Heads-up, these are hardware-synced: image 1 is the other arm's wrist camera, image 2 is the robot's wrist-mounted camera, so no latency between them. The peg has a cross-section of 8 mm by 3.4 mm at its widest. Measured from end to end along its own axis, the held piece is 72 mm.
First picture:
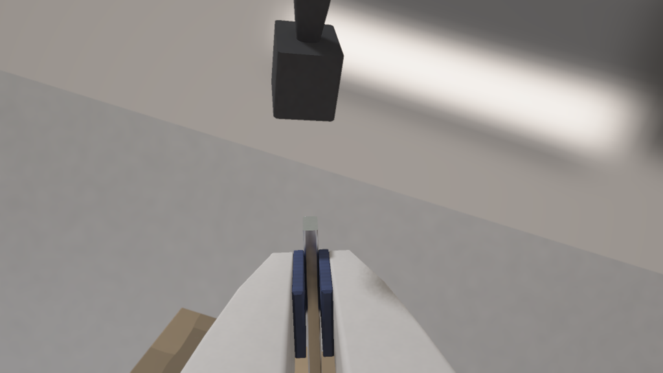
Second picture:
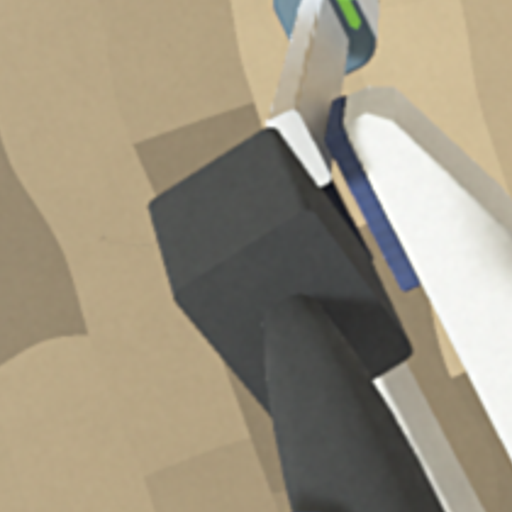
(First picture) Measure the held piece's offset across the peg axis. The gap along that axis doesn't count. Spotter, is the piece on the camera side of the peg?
No
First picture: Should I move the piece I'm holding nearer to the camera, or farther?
I should move it nearer.
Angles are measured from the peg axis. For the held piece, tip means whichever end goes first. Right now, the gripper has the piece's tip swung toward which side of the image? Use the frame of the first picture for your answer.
Left
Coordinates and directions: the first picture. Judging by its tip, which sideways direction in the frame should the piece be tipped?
Right
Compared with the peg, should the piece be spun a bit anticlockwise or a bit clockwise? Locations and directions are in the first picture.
clockwise
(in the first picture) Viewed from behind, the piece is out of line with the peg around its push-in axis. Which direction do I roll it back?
Clockwise
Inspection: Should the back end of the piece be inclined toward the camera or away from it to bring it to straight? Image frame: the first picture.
The back end should be inclined 19° away from the camera.
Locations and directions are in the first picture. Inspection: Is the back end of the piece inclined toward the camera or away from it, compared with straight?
The back end is inclined 19° toward the camera.
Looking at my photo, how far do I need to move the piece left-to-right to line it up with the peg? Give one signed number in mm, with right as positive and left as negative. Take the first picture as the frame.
+1.0 mm
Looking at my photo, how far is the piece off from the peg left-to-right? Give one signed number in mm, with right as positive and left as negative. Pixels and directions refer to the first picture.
-1.0 mm
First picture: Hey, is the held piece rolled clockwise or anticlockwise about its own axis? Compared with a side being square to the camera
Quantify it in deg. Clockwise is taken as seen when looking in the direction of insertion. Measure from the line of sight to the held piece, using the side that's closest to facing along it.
7° anticlockwise
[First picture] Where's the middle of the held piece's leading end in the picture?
[301, 100]
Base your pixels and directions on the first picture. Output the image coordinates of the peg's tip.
[310, 223]
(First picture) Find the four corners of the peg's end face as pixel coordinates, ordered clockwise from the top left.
[302, 216], [317, 216], [318, 230], [302, 230]
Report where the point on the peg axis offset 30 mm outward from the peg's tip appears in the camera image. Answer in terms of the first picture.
[305, 91]
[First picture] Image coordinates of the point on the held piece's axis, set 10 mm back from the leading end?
[305, 55]
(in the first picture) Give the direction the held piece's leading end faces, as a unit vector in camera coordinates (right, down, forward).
[-0.13, 0.78, 0.61]
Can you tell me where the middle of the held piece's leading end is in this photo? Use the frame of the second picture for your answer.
[262, 233]
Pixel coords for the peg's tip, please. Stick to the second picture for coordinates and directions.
[298, 151]
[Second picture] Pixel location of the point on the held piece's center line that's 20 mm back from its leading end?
[315, 372]
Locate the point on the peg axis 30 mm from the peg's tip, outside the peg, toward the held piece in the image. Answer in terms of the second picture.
[279, 249]
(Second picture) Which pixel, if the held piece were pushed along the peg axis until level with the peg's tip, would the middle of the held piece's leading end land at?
[283, 145]
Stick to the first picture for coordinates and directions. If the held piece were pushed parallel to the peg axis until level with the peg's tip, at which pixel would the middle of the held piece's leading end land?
[305, 221]
